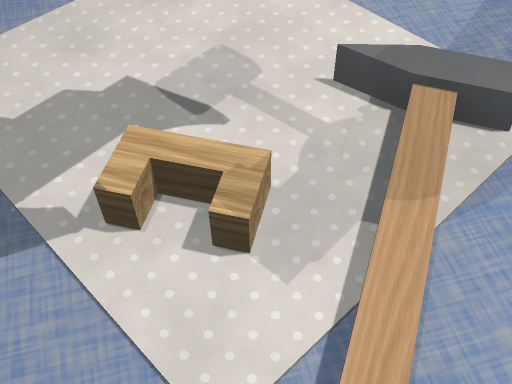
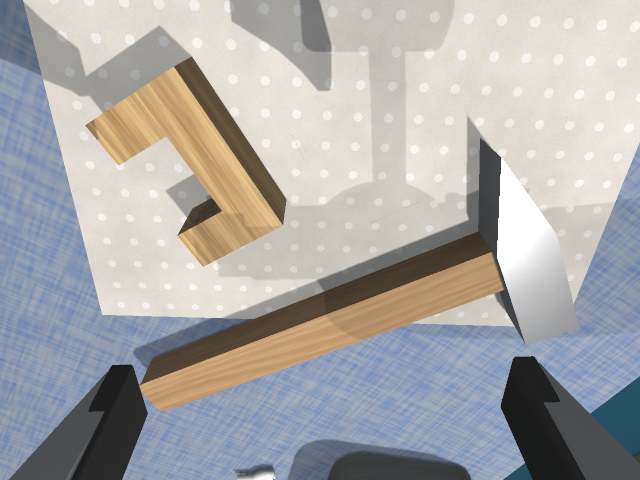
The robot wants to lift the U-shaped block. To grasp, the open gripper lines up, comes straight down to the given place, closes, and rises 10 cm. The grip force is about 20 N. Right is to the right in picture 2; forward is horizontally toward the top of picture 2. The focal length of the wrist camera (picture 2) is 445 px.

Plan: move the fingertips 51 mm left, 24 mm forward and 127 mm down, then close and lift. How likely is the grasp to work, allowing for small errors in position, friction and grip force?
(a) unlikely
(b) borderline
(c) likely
c

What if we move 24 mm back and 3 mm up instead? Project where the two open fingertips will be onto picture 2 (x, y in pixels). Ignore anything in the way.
[153, 454] and [493, 447]

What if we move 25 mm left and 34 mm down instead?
[101, 312] and [395, 305]

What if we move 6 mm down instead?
[148, 374] and [498, 367]

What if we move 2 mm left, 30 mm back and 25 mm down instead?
[176, 392] and [457, 386]

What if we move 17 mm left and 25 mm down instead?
[114, 328] and [423, 322]

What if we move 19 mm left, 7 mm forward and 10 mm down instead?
[83, 345] and [433, 338]

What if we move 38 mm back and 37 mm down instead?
[192, 382] and [450, 377]
